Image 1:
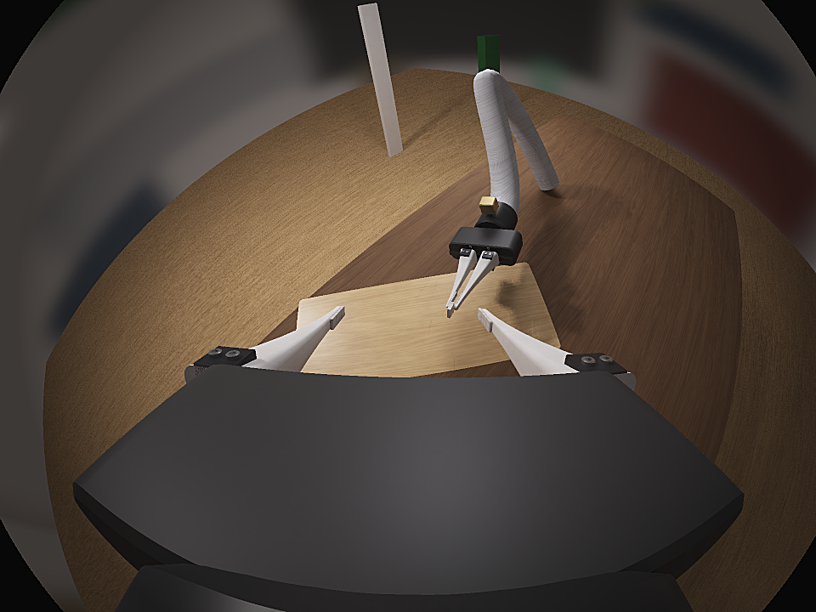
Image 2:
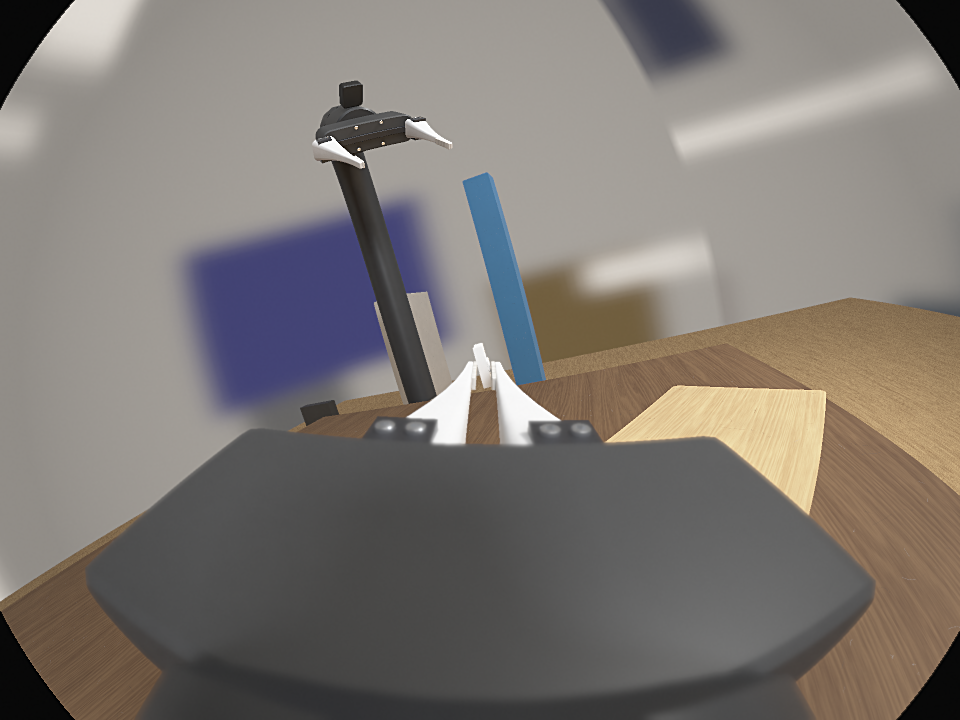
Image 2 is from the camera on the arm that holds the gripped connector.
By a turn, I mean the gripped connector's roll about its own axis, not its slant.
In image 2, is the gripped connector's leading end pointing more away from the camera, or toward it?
away
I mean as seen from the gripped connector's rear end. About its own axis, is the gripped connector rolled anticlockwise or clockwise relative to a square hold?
anticlockwise
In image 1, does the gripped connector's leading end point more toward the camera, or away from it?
toward
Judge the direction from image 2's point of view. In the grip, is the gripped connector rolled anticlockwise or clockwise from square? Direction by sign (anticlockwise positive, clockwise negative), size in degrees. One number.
16
